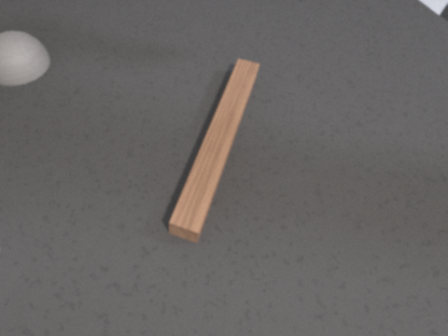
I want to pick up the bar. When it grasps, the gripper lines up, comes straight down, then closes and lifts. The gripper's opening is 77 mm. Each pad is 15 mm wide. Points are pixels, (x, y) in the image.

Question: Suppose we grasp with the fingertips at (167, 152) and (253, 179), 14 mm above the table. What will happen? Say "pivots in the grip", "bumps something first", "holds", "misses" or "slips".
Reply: holds
